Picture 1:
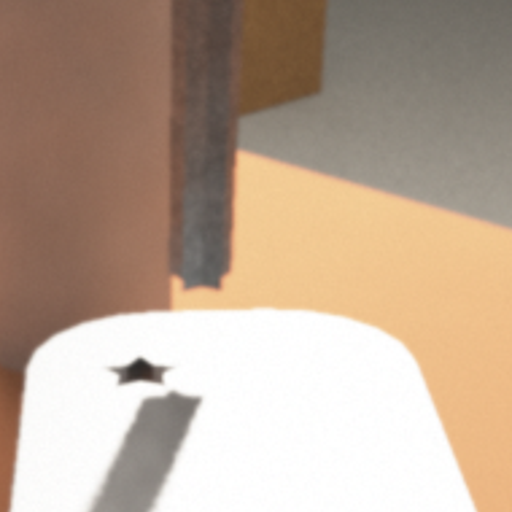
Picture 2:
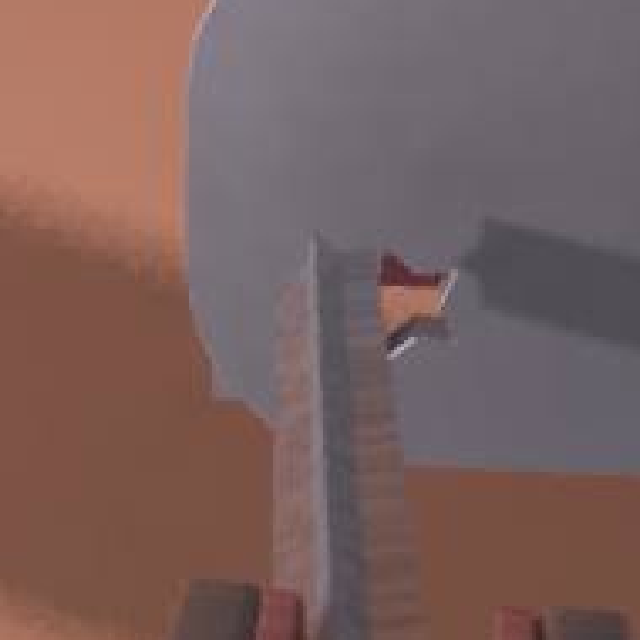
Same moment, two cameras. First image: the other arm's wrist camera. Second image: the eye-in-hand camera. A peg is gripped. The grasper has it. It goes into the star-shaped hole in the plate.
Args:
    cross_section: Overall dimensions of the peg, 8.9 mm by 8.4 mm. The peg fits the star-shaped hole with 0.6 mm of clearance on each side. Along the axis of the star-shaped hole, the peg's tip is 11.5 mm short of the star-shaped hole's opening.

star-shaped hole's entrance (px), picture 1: (140, 372)
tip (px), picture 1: (200, 278)
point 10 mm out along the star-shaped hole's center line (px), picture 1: (140, 306)
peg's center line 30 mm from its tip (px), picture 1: (206, 69)
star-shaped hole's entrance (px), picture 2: (404, 306)
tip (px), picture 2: (330, 279)
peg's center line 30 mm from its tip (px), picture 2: (345, 515)
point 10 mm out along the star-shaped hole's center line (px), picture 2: (398, 365)
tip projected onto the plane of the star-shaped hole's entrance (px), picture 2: (343, 217)
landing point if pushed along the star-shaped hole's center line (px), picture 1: (199, 353)
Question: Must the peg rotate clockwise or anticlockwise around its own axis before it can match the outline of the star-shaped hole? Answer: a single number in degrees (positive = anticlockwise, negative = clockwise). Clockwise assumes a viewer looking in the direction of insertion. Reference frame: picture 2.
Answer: 0
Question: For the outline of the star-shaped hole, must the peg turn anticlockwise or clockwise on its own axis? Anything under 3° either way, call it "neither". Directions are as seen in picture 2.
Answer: neither
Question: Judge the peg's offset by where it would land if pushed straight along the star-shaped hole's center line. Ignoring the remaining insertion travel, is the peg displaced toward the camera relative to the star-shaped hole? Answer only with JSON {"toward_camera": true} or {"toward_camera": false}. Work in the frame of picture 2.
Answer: {"toward_camera": true}
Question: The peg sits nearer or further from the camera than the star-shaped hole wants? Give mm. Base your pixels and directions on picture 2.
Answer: Nearer, 8 mm.
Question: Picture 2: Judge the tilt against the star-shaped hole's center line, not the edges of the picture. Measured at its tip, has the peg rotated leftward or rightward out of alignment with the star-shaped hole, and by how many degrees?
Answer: Leftward, 8°
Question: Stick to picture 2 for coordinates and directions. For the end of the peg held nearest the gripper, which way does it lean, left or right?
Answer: right
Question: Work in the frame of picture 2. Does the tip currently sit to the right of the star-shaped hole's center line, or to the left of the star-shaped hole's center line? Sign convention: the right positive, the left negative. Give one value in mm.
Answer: -7
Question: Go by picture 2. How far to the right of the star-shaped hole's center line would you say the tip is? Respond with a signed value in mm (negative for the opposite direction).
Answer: -7
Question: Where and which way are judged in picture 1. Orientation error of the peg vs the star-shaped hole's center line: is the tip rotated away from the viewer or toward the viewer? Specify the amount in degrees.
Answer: away, 8°
